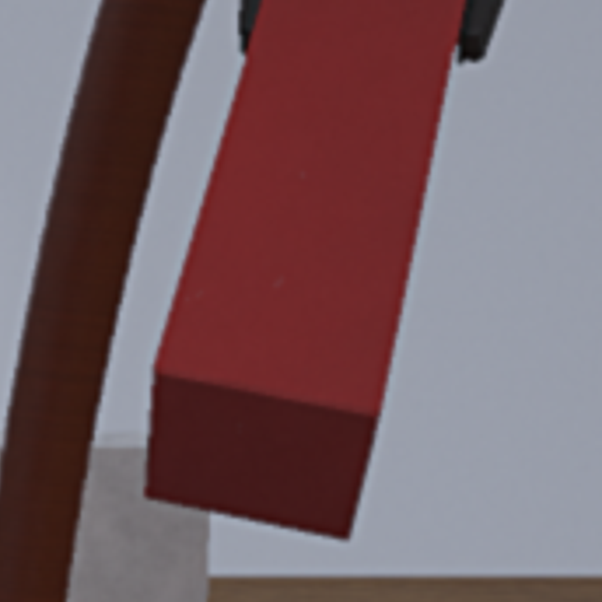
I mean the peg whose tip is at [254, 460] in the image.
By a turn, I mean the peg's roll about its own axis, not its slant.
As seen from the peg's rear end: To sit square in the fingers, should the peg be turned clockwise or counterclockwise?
clockwise
